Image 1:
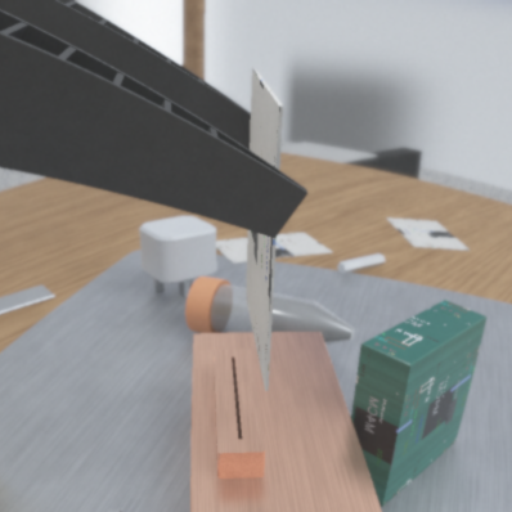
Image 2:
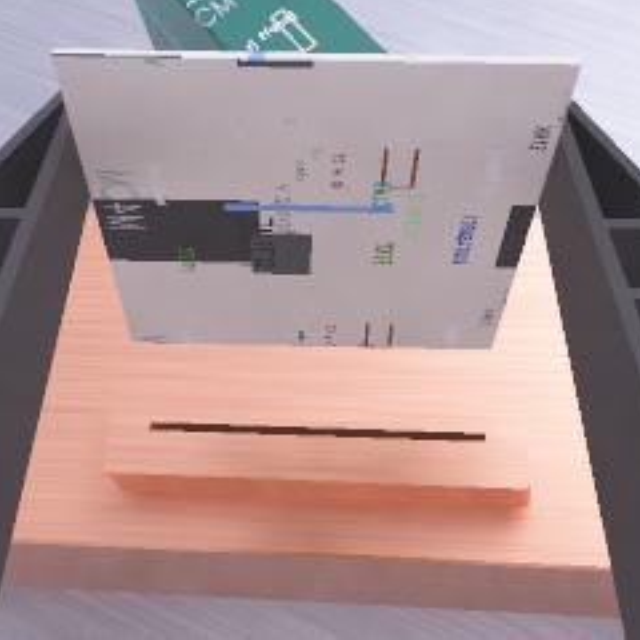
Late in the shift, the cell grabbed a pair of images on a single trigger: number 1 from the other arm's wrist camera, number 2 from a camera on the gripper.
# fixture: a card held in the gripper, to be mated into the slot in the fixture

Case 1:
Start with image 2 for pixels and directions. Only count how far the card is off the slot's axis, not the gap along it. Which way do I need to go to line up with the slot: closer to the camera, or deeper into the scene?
Closer to the camera.
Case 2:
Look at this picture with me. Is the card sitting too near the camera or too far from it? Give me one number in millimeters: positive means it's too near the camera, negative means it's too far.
-5.1 mm
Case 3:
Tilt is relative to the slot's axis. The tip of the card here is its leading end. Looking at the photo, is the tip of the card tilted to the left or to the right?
To the left.
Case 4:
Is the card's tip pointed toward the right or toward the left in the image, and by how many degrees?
Toward the left, 6.6°
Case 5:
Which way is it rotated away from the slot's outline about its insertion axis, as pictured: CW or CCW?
CCW
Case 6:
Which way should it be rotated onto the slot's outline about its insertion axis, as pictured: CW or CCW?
CW
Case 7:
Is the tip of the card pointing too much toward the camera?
No
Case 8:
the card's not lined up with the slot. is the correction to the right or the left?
to the left
